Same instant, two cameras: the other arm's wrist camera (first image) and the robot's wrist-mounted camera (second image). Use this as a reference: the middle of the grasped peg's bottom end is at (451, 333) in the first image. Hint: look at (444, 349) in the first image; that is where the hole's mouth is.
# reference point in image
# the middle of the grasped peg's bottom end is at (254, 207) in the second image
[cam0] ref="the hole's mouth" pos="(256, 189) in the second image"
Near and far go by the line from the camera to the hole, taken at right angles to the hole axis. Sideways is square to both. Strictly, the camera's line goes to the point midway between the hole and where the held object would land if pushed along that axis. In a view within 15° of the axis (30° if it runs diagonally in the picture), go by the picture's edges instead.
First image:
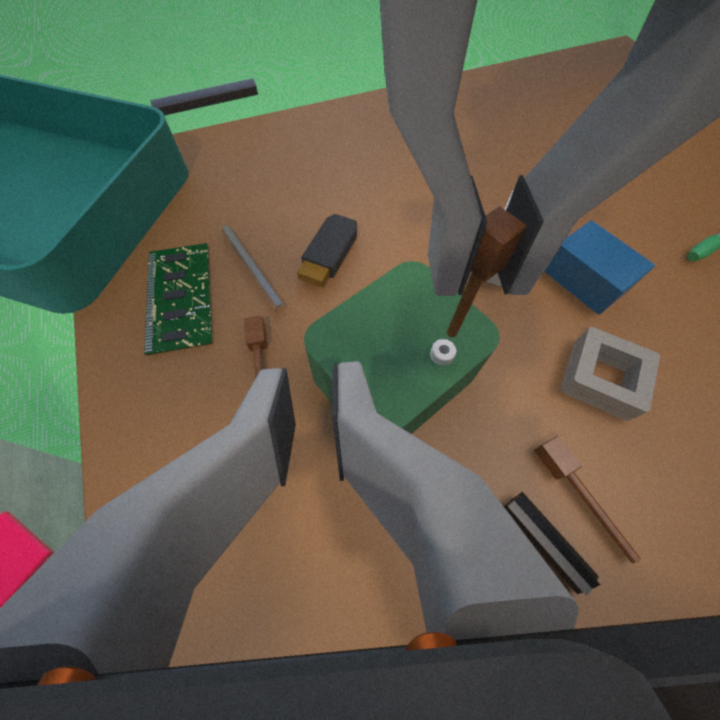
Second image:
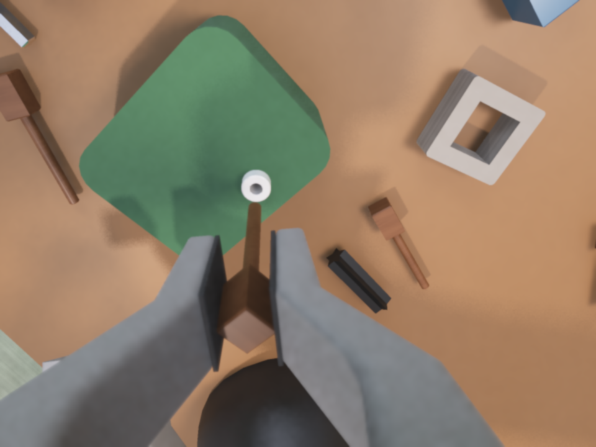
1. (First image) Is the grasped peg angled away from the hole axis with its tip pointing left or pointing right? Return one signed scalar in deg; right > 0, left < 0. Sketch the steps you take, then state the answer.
Tip at (451, 333)
50 mm back along its center line: (493, 240)
If it were straight, that would be at (493, 240)
The difference has a component of 0.0 px right
At about 3.76 px/mm, that's 0.0 / 3.76 = 0.0 mm
Its tail end leans asin(0.0 / 50) = 0° that way
Answer: 0

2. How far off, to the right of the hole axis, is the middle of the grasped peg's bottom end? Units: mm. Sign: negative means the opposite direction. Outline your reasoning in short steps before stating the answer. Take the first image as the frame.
Tip at (451, 333), hole at (444, 349)
Gap along the axis ≈ 13.4 mm
Pushed straight in, it lands at (444, 349)
Its miss has a component of 0.1 px right
Scale that way ≈ 2.42 px/mm
Offset = 0.1 / 2.42 = 0.0 mm
Answer: 0.0
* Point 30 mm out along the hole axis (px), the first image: (462, 309)
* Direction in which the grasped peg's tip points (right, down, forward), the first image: [0.00, 0.45, 0.89]
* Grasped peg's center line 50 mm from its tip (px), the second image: (247, 312)
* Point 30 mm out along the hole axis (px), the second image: (253, 234)
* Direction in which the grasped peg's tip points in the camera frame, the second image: [-0.05, -0.51, 0.86]
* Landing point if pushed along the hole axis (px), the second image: (256, 189)
